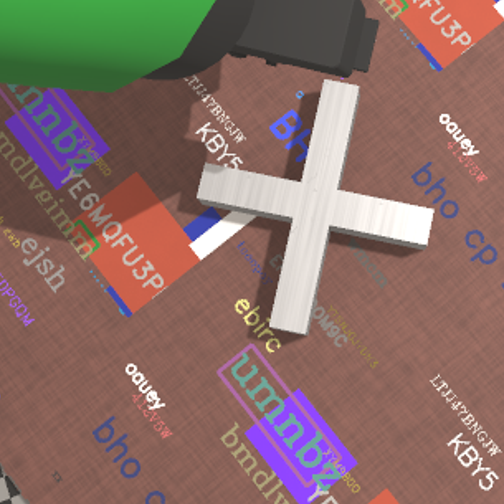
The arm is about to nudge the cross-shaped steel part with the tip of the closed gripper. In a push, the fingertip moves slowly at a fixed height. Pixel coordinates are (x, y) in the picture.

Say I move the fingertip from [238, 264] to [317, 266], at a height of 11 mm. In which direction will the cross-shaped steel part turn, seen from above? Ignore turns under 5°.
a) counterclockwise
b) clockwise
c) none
a
